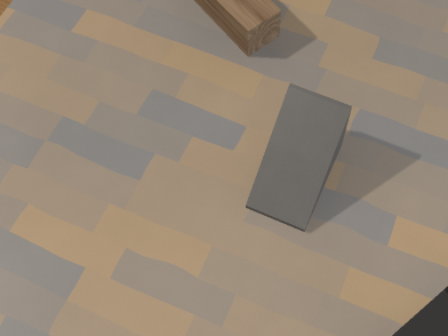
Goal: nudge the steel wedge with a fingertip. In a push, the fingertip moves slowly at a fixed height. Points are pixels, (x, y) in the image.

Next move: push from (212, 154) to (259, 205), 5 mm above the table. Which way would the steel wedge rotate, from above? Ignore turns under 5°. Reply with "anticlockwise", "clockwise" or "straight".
anticlockwise
